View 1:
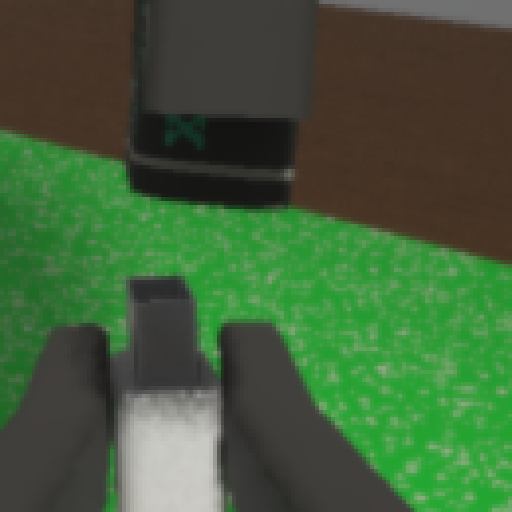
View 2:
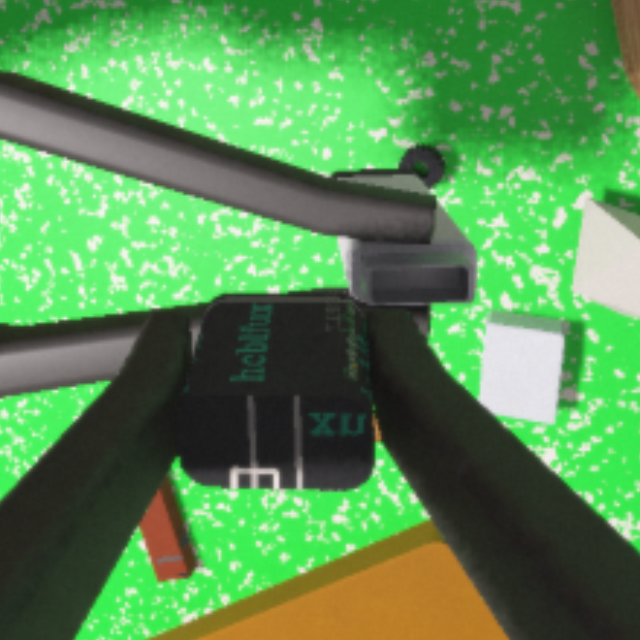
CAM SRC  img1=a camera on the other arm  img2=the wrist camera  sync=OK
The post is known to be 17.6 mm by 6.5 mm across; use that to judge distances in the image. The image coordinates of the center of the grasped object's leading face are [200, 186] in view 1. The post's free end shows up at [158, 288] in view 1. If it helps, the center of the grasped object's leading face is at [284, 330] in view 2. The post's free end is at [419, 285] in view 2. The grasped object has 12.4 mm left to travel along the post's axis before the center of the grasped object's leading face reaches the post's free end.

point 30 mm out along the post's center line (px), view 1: [145, 1]
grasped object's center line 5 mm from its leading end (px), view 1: [206, 129]
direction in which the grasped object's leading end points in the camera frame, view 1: [-0.10, 0.99, 0.04]
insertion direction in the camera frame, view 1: [0.05, 1.00, -0.01]
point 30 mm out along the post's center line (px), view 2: [451, 350]
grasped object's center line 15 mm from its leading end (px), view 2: [280, 382]
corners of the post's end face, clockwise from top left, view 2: [363, 267], [474, 263], [475, 303], [365, 306]
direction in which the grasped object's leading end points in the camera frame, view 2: [0.13, -0.27, 0.95]
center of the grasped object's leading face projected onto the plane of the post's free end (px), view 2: [284, 305]
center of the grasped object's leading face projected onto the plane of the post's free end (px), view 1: [207, 328]
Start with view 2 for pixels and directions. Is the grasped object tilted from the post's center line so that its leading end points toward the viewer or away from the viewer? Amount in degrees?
8 degrees toward
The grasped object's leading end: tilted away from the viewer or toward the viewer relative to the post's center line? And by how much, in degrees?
8 degrees toward
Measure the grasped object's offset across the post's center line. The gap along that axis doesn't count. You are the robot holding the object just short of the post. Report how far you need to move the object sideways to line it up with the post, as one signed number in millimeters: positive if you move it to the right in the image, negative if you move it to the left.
+22.0 mm
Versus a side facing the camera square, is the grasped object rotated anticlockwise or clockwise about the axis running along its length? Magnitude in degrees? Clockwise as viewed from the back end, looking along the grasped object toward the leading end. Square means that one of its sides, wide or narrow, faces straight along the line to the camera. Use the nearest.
7 degrees anticlockwise
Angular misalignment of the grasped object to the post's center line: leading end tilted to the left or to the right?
right
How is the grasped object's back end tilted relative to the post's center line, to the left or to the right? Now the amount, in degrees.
4 degrees left
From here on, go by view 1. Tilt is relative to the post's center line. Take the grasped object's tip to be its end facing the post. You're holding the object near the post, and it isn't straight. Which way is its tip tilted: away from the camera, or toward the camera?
away
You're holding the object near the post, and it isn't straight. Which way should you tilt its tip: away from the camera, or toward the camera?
toward
